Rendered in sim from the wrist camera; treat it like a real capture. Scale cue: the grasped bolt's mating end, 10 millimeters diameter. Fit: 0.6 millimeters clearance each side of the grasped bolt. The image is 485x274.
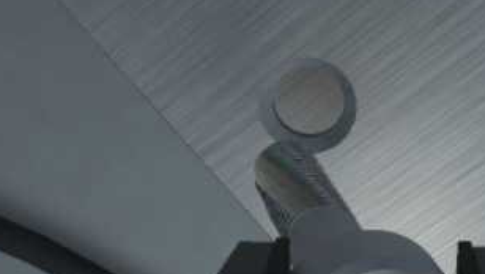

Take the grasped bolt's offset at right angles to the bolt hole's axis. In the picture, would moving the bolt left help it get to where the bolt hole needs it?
No

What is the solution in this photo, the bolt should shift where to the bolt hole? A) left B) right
B

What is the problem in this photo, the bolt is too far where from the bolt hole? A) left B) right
A

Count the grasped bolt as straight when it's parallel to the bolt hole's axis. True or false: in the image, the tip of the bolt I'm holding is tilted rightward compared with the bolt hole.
False

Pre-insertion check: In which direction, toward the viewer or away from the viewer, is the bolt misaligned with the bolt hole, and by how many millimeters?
Away from the viewer, 7.0 mm

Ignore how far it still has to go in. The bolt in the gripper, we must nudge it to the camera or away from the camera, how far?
To the camera, 7.0 mm.

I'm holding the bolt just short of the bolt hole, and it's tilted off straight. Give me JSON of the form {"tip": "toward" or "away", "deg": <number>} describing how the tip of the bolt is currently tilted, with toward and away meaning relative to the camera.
{"tip": "away", "deg": 5}

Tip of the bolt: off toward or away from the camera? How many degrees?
Away, 5°
